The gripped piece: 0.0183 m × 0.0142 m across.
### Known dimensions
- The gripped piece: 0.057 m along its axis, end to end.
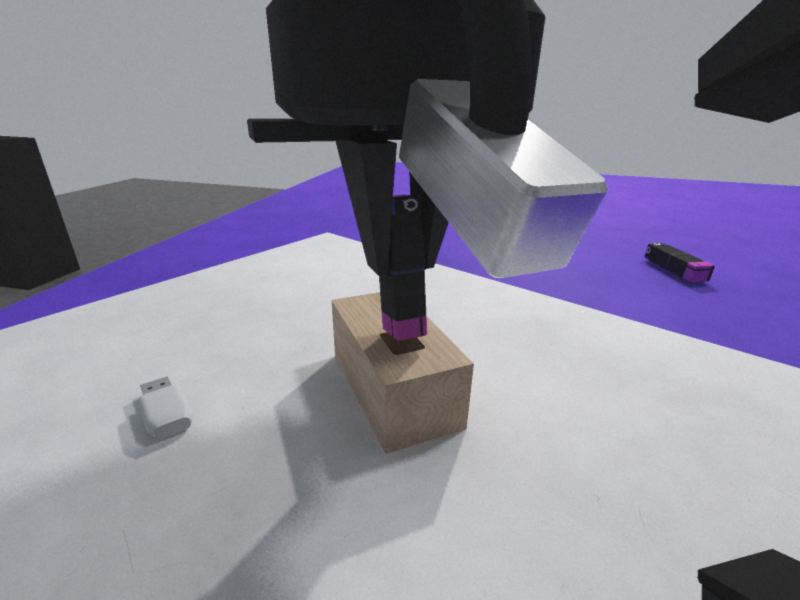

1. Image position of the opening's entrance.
x=401, y=340

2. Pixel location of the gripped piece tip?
x=404, y=332

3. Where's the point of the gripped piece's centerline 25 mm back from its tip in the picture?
x=401, y=276

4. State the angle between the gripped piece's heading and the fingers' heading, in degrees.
11

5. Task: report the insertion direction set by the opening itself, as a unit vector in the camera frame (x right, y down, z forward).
[-0.02, 0.89, 0.45]

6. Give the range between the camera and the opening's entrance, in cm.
18.8 cm

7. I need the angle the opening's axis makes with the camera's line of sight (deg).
59

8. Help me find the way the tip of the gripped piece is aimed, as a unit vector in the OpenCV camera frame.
[0.05, 0.96, 0.29]

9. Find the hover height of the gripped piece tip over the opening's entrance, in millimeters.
4.1

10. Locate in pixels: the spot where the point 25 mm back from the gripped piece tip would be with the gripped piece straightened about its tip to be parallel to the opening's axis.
x=405, y=279

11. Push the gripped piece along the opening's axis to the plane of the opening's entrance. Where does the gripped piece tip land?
x=404, y=340

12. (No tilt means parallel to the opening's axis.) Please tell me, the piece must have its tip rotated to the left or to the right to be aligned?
To the left.

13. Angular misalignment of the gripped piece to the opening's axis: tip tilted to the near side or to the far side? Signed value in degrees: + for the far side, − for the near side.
-10

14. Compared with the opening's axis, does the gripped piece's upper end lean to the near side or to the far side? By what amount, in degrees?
10° to the far side

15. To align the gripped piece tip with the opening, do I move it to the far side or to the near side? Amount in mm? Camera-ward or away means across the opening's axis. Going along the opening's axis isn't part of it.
0.4 mm to the near side

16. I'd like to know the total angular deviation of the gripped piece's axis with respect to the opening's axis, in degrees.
11
